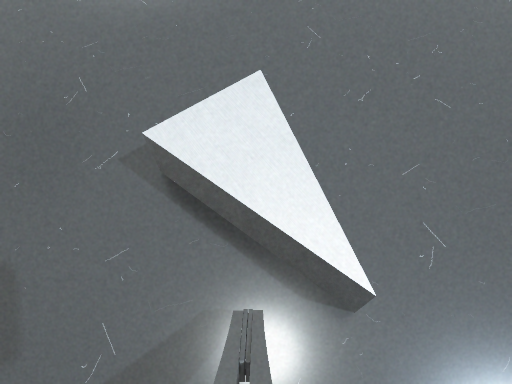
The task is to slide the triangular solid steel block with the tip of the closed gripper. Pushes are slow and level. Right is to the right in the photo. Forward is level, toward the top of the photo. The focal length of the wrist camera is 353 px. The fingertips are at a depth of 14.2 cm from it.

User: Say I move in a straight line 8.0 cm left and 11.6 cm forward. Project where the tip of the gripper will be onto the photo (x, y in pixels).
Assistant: (109, 101)

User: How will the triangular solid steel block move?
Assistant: It slides along with almost no turn.

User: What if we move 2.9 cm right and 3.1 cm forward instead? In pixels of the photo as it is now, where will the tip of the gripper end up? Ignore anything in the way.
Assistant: (313, 243)
